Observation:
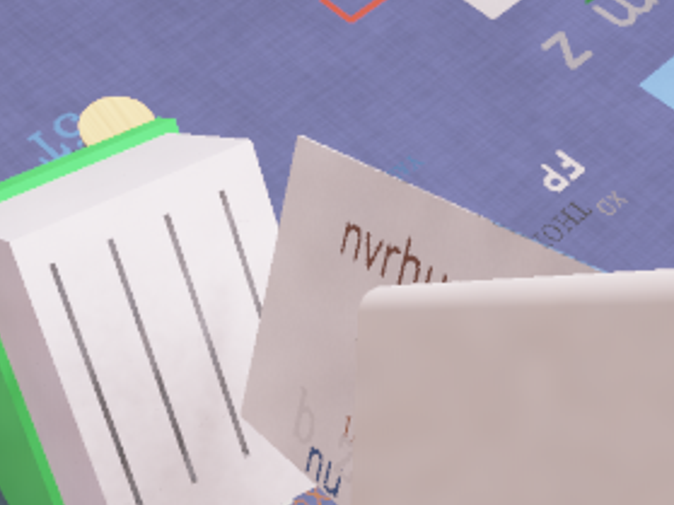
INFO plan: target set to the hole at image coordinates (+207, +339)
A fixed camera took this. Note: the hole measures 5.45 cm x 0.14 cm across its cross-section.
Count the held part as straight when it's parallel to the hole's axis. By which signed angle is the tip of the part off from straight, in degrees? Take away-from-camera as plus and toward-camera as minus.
-4°

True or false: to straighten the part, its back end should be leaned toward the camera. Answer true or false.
true

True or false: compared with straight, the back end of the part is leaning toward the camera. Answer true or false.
false

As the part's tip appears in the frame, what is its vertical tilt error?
Tip tilted up

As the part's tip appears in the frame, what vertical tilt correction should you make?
Tip tilted down

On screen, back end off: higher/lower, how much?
Lower, 9°

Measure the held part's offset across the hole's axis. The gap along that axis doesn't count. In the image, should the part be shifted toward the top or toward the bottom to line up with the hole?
Toward the bottom

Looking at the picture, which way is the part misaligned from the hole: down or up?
Up

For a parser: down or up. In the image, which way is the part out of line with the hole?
up

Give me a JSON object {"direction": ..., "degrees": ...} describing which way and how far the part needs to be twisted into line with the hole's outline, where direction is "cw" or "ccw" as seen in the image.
{"direction": "ccw", "degrees": 26}

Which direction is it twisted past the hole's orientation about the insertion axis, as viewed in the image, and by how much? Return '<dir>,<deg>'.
clockwise,26
